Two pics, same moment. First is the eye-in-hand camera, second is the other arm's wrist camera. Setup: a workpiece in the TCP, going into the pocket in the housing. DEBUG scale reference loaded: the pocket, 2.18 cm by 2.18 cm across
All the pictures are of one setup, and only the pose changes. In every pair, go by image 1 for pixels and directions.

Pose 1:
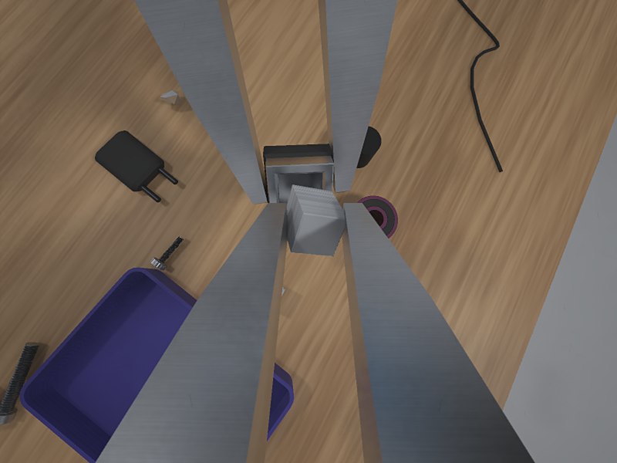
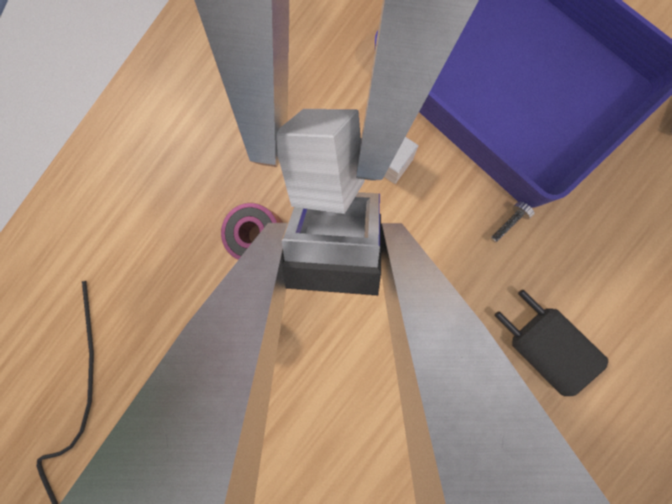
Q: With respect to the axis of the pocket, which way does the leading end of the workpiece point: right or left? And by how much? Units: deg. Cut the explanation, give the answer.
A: Left, 7.4 deg

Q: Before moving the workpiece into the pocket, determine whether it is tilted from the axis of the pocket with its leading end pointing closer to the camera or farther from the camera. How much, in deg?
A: Farther, 0.2 deg

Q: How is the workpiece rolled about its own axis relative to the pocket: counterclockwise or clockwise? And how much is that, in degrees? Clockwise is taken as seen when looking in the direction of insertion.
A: Clockwise, 16.8 deg

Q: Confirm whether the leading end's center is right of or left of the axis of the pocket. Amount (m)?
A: Right, 0.0021 m

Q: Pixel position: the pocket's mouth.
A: (300, 195)

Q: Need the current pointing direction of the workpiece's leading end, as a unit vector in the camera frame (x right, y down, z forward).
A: [-0.21, -0.56, 0.80]

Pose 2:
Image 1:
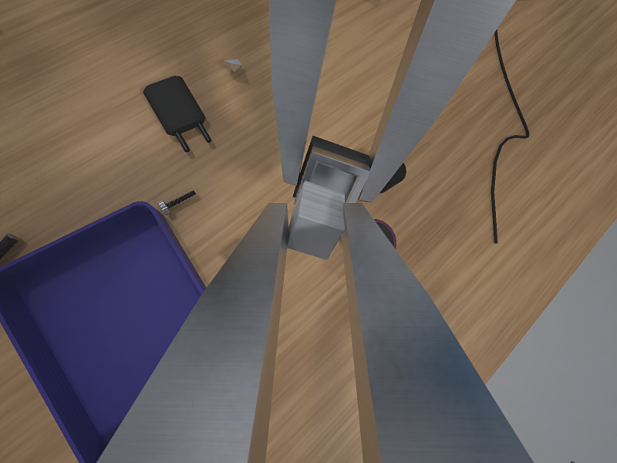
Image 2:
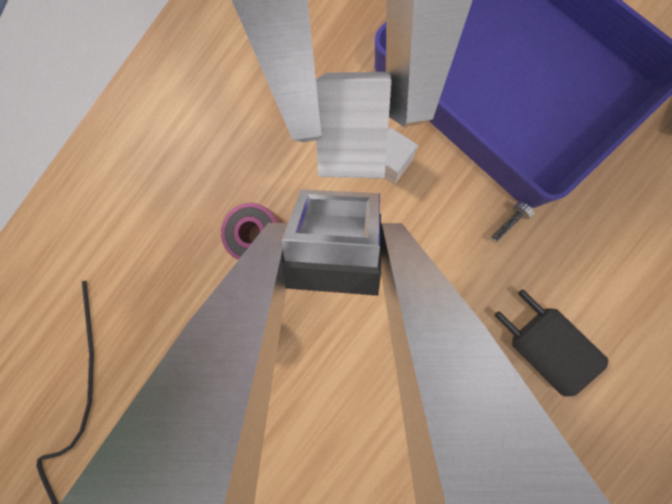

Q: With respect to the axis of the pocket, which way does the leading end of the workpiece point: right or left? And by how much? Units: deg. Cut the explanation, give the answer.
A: Right, 0.6 deg

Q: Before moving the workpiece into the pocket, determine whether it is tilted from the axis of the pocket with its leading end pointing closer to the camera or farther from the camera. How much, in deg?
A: Closer, 8.4 deg

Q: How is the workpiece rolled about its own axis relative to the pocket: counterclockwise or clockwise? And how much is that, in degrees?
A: Clockwise, 1.3 deg

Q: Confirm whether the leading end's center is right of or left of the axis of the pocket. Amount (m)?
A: Left, 0.0060 m

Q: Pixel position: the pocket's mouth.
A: (330, 188)

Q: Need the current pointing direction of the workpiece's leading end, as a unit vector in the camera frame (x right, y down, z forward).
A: [0.09, -0.66, 0.75]

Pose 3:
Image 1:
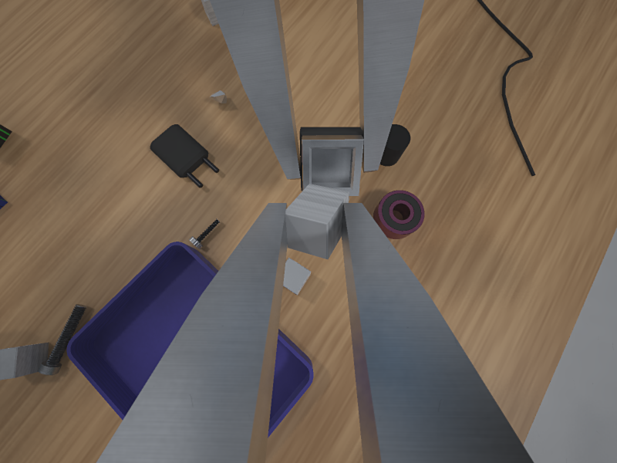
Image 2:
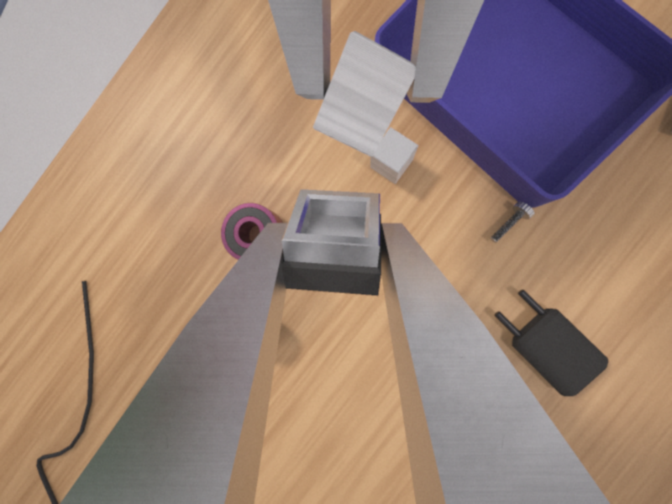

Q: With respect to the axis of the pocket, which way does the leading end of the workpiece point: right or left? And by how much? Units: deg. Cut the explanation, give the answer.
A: Right, 24.7 deg

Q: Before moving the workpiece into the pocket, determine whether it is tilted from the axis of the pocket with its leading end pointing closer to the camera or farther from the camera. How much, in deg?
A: Closer, 4.3 deg

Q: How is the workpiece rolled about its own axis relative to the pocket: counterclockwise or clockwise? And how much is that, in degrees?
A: 0.0 deg

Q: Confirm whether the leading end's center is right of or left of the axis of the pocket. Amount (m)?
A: Left, 0.0033 m

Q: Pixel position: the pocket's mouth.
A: (331, 169)

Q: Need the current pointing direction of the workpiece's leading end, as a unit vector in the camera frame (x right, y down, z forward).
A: [0.42, -0.58, 0.70]

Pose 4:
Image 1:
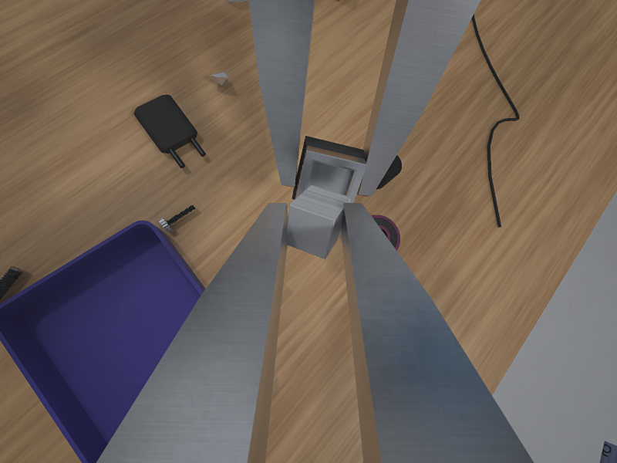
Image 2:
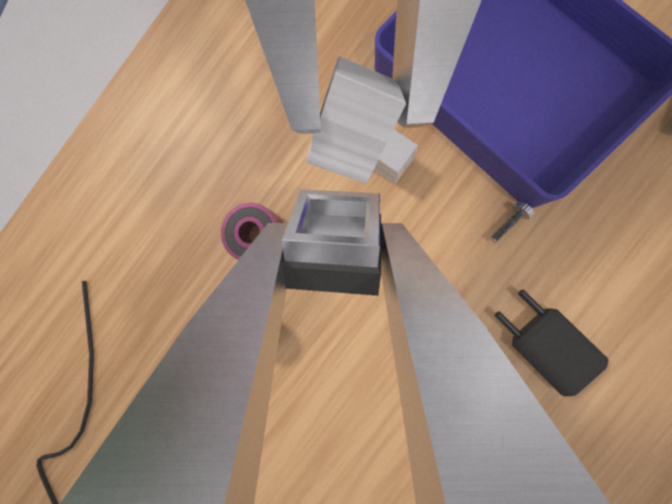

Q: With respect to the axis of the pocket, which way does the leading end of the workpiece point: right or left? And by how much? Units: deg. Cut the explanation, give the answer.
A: Right, 19.6 deg

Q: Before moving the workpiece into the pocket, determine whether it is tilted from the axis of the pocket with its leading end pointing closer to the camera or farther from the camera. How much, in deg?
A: Farther, 5.8 deg

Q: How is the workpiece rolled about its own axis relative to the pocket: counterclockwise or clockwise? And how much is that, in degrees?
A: Counterclockwise, 3.4 deg

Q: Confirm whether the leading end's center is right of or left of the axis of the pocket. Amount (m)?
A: Left, 0.0018 m

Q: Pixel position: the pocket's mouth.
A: (328, 186)

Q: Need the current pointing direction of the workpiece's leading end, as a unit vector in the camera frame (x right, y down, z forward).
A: [0.36, -0.44, 0.82]

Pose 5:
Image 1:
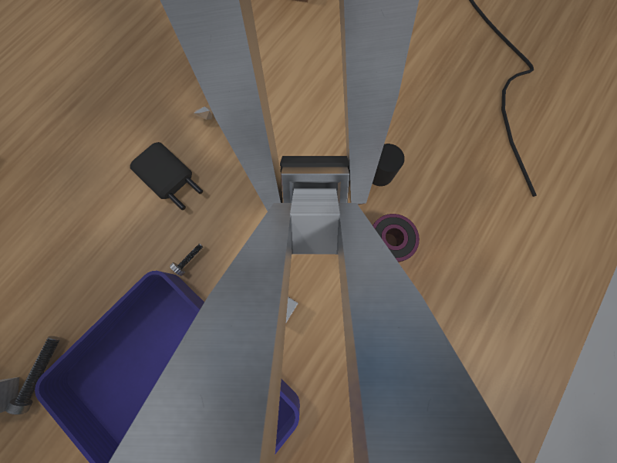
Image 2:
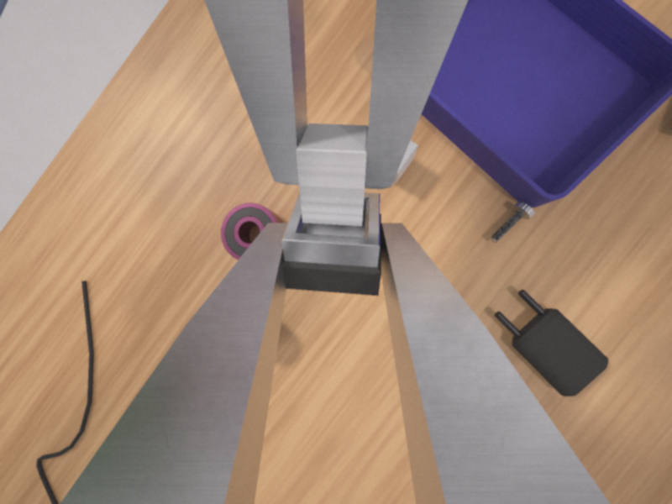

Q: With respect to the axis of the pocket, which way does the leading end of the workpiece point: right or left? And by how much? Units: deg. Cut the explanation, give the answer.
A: 0.0 deg

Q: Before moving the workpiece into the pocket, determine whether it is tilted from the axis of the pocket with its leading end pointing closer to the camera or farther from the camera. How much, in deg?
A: 0.0 deg

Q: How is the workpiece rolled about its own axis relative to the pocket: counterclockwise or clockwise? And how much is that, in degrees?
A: 0.0 deg

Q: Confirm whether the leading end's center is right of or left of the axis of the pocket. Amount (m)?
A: 0.0000 m

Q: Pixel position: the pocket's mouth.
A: (314, 204)

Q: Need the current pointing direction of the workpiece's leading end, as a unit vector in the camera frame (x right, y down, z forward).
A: [0.02, -0.52, 0.85]

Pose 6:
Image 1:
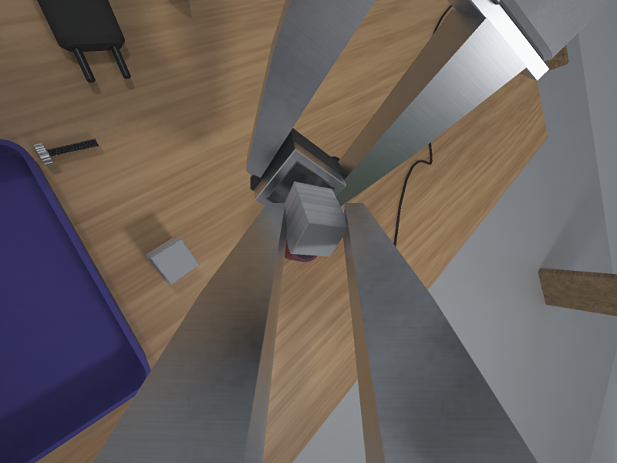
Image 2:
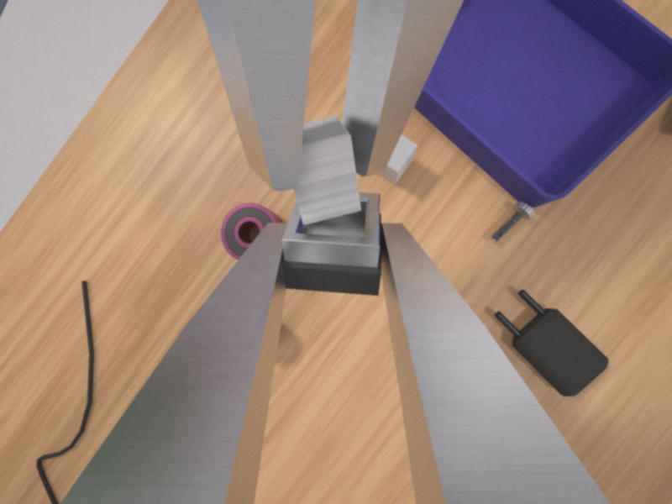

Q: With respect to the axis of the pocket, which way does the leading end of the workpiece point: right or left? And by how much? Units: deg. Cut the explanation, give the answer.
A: Left, 4.5 deg

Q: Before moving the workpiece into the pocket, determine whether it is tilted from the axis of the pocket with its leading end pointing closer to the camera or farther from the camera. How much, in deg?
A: Closer, 8.8 deg

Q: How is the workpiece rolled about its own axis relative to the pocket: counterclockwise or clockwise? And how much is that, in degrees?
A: Counterclockwise, 17.4 deg

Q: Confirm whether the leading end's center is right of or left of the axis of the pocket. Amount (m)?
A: Right, 0.0011 m

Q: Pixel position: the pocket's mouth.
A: (300, 193)

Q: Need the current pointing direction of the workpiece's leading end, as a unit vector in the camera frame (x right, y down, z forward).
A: [-0.25, -0.72, 0.65]
